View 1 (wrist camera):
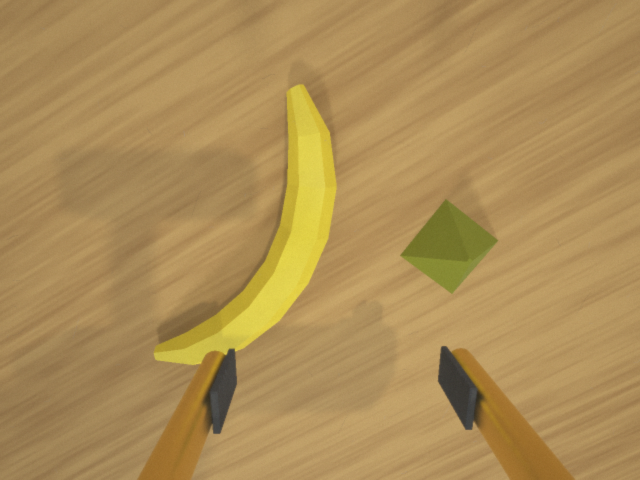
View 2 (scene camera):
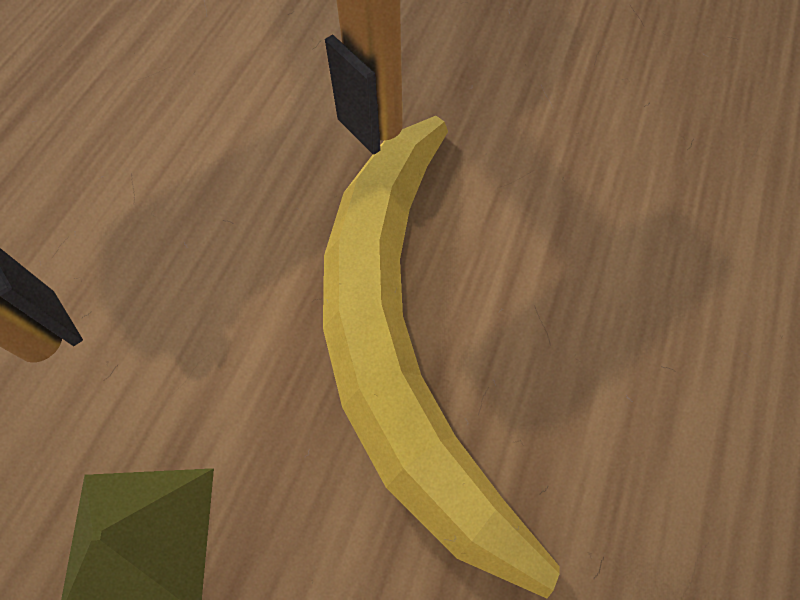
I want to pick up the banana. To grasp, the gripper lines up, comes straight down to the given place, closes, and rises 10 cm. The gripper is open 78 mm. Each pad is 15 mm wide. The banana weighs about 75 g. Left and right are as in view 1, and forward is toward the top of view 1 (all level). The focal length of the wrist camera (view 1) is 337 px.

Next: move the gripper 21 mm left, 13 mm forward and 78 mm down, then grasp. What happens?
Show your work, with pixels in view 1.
Open fingertips: (227, 269) and (358, 268)
Their height above the table: 6 mm
Way in: clear.
The fingers overlap it by 18 mm from their tips.
Width at the pads: 38 mm
Once gripped, the pads press on it head-on.
Weight: about 75 g
Center of mass: (270, 262), 10 mm horizontally from the middle of where it's gripped
The pads can hold that.
Answer: It's held firmly, and lifts cleanly.
